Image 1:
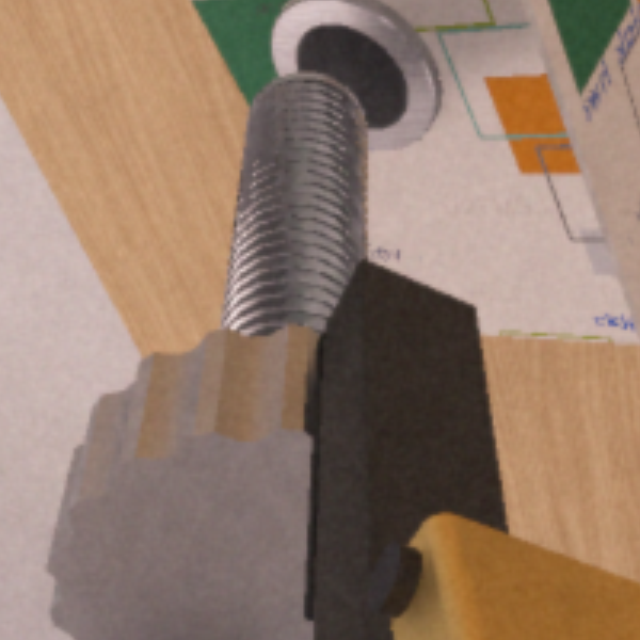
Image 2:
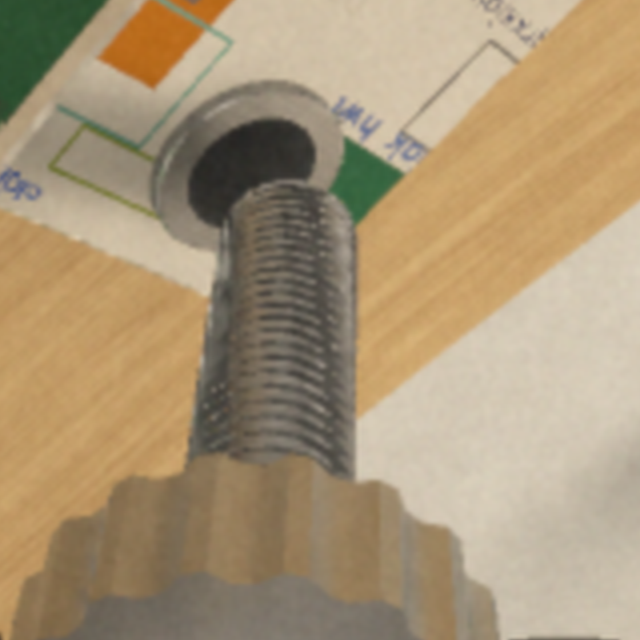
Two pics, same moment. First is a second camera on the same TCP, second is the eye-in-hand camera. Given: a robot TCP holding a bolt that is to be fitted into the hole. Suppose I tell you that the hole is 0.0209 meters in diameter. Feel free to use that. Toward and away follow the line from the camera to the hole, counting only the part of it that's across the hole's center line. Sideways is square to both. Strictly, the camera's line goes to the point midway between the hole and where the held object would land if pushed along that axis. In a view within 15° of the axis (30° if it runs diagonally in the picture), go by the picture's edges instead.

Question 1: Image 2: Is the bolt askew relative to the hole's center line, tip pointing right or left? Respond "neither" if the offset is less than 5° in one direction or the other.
Right
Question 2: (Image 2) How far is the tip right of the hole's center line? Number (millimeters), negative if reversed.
-0.9
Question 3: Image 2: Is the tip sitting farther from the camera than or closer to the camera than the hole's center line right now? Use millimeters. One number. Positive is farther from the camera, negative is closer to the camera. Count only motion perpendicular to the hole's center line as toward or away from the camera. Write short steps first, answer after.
Image 2: tip at [289, 238], hole at [252, 174]
Image 1: tip at [307, 128], hole at [351, 78]
Let g be the gap along the axis, d the offset away from image 2's camera, and s the offset to the right in image 2
s ≈ -0.9 mm
In image 2 it looks 10.7 mm out along the axis: 0.72 g + 0.7 d = 10.7
In image 1 it looks -1.5 mm across the axis (right is positive): -0.85 d + 0.53 s = -1.5
Solving: g = 13.7 mm, d = 1.2 mm
So: +1.2
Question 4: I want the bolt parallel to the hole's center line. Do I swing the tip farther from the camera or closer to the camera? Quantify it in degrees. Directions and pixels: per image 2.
Closer, 28°
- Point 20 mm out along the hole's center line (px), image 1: [297, 160]
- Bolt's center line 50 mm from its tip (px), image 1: [296, 298]
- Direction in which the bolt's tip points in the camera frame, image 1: [-0.01, -0.71, 0.70]
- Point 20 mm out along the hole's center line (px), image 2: [310, 257]
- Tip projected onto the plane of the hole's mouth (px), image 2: [250, 182]
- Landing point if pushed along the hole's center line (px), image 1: [344, 72]
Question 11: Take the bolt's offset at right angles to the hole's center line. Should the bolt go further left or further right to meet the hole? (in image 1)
right
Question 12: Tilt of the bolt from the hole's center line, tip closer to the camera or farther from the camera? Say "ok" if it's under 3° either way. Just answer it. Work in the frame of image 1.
Farther
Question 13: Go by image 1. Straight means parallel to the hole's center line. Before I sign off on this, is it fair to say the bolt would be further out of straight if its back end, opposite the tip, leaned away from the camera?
No
